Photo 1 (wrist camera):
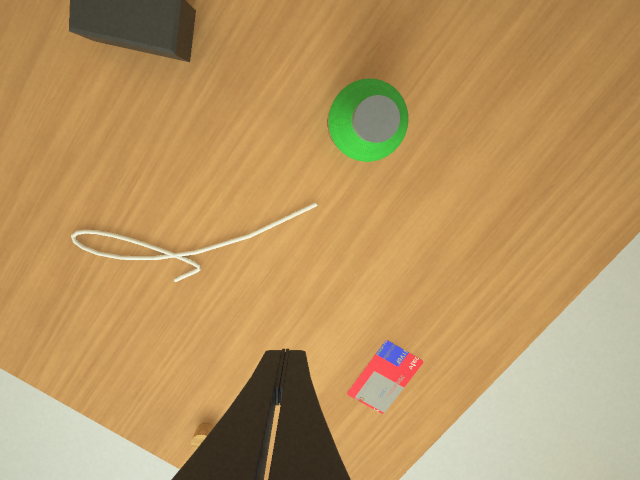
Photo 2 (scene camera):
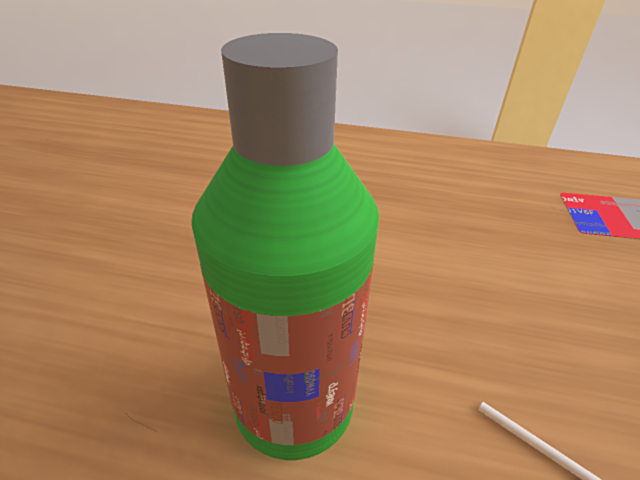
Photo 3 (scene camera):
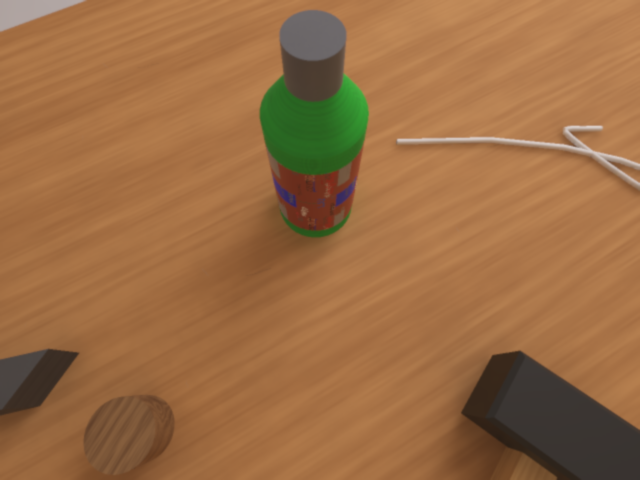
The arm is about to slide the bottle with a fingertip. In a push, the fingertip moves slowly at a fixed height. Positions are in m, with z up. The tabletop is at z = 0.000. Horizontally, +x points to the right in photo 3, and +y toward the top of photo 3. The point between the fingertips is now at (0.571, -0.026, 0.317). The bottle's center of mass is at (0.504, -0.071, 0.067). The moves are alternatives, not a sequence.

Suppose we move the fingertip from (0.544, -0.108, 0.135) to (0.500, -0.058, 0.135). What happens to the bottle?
It starts to tip over.

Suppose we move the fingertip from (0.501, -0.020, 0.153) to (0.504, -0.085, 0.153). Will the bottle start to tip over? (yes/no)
yes
